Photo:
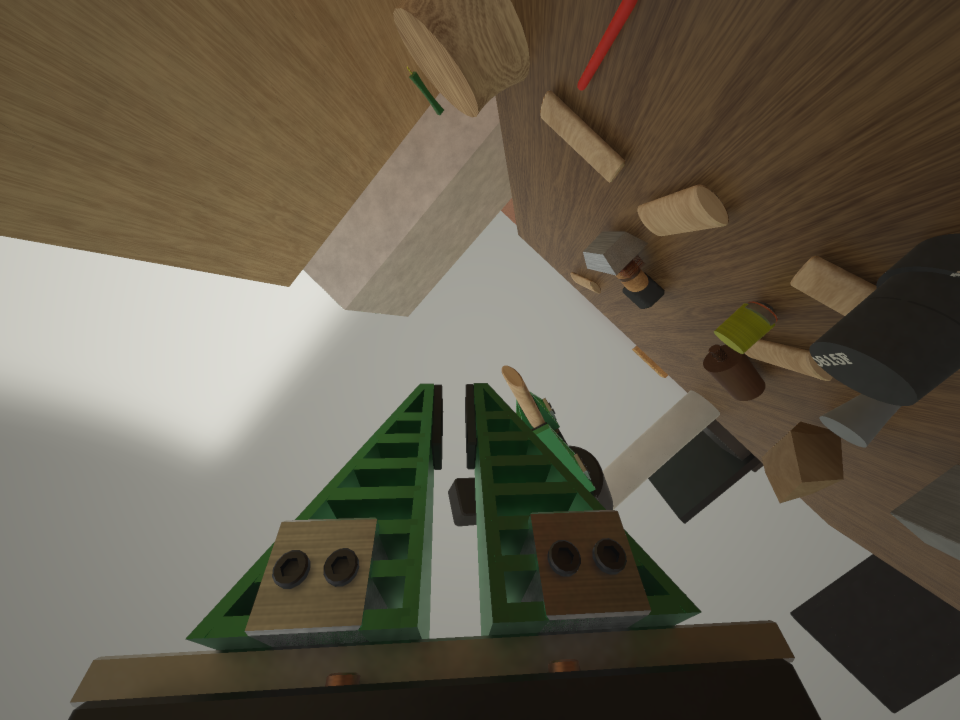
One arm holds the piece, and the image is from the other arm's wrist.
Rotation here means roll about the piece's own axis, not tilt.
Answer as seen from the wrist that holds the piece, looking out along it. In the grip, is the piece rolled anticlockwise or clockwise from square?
Clockwise
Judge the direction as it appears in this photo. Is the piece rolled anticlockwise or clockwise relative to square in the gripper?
Anticlockwise
